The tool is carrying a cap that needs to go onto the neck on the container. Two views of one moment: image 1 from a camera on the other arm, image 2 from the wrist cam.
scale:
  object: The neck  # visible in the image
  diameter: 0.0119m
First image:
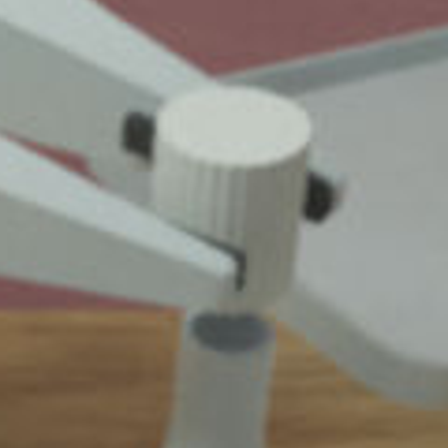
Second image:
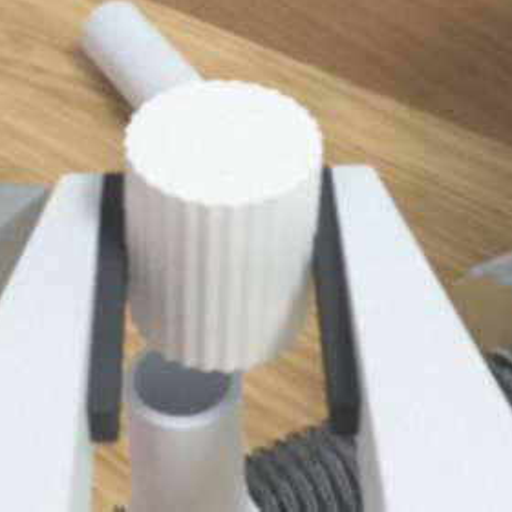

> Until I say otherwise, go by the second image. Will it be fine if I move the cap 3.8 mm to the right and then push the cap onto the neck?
Not yet. That move goes the wrong way. Tilt the cap's rear end 2° to the left, pivoting on its leading end. Shift the cap 3.8 mm to the left. Then push it straight on.
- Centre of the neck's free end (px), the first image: (228, 329)
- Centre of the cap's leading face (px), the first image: (221, 271)
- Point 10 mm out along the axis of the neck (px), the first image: (237, 260)
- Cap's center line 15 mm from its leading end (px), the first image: (231, 161)
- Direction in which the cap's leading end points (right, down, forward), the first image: [-0.01, 0.75, 0.66]
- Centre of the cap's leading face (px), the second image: (218, 301)
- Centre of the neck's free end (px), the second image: (182, 377)
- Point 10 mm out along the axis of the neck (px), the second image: (178, 305)
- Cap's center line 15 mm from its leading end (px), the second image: (222, 180)
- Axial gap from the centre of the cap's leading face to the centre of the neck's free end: 10.3 mm
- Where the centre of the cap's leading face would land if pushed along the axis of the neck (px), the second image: (220, 376)
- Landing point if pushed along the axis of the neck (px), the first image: (212, 342)
